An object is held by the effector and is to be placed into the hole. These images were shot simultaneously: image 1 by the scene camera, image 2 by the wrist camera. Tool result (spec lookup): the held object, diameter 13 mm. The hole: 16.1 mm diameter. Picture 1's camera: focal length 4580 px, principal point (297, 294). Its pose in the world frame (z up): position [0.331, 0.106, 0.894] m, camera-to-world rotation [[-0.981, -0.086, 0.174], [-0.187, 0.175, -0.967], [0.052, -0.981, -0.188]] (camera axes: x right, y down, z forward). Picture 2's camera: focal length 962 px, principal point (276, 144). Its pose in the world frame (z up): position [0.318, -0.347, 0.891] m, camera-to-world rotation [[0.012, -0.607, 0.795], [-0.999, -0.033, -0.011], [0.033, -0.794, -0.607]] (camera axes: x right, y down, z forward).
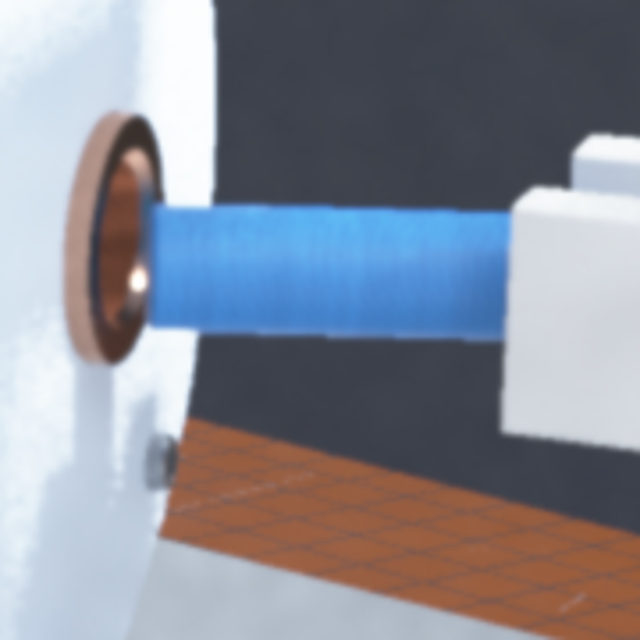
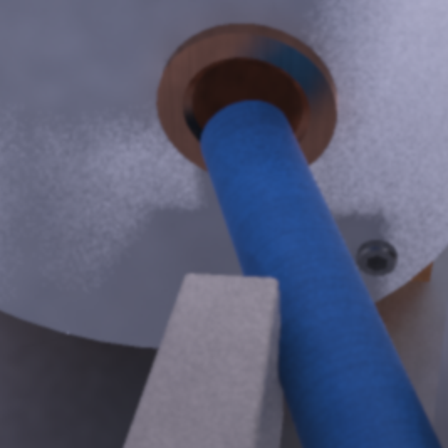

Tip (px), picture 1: (147, 267)
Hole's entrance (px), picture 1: (127, 239)
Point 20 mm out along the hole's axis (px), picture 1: (316, 259)
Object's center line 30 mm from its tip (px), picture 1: (439, 275)
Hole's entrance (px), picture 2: (246, 112)
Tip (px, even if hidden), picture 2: (244, 136)
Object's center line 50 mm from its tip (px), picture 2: (358, 418)
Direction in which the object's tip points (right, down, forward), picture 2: [-0.26, -0.59, 0.77]
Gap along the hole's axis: 2.2 mm
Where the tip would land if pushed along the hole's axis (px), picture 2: (246, 126)
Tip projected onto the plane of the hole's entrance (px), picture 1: (126, 264)

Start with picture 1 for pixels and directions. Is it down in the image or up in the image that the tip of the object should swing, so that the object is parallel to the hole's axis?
Up

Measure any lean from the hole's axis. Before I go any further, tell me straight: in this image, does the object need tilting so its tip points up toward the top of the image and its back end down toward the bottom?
Yes

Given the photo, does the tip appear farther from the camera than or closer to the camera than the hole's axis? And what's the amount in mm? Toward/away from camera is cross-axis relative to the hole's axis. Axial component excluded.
Farther, 0.5 mm

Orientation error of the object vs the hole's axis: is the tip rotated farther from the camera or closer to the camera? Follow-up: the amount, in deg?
Closer, 20 degrees

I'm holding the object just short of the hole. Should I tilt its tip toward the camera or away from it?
Away from the camera.

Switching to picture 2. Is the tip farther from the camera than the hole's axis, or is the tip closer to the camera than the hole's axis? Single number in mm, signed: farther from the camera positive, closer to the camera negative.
2.6

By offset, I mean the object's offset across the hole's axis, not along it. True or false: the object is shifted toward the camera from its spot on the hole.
False

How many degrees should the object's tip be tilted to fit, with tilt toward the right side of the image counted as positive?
20°

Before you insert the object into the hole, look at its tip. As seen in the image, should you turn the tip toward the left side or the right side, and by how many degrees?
The right side, 20 degrees
